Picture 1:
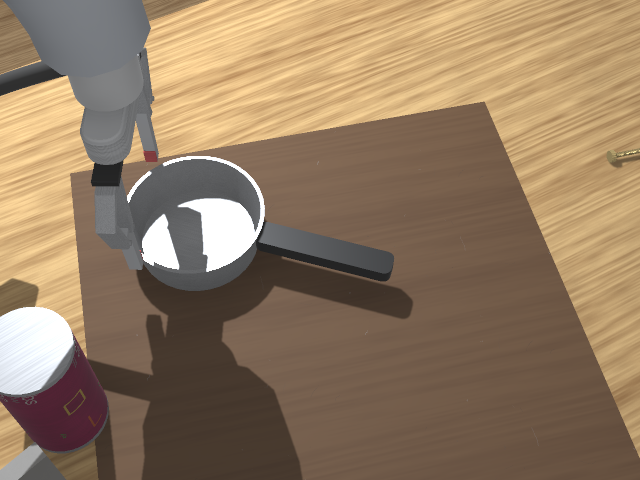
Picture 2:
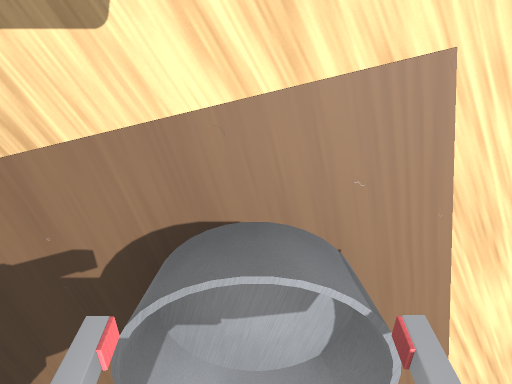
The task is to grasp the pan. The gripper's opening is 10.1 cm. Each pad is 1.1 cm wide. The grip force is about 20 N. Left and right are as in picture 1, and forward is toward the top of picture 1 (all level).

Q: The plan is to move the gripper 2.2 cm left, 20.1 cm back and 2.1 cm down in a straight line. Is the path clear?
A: No
